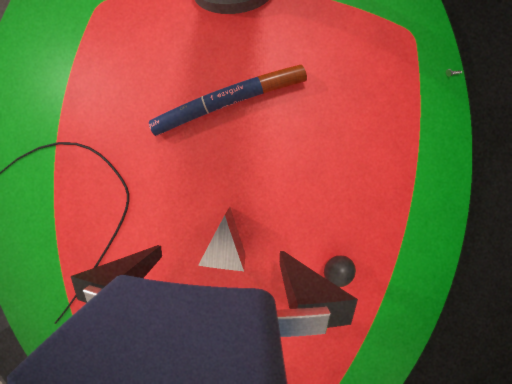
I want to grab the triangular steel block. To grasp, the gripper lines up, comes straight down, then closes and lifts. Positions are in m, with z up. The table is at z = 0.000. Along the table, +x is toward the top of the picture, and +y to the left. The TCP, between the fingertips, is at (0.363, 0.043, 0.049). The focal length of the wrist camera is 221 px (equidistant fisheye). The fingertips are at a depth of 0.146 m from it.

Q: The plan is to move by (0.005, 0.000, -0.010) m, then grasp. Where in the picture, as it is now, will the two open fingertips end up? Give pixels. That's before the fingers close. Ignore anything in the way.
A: (166, 239) and (278, 244)

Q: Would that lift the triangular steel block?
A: No.

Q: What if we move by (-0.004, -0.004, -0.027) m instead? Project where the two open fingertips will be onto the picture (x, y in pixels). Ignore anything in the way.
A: (179, 243) and (281, 247)
